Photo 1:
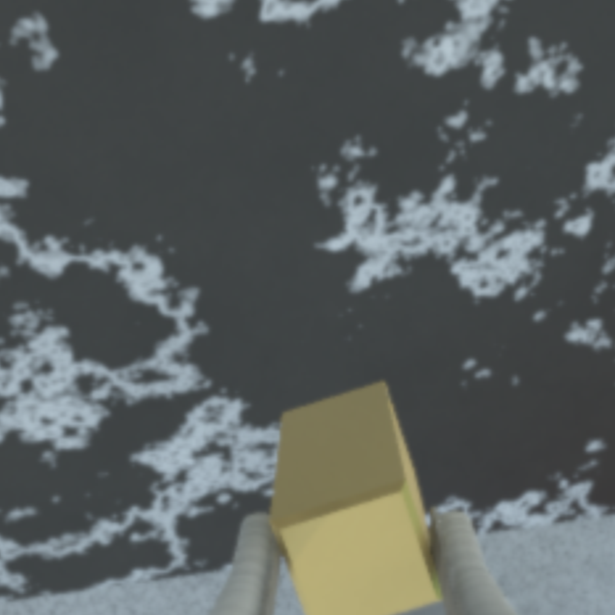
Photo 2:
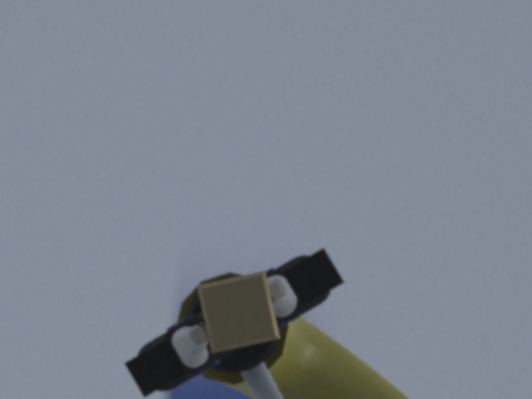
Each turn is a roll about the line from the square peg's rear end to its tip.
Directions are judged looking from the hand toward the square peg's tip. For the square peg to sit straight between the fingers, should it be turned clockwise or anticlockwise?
clockwise
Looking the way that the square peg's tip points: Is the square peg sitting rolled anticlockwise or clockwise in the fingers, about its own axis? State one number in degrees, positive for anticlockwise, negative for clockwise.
+18
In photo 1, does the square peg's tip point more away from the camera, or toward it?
away
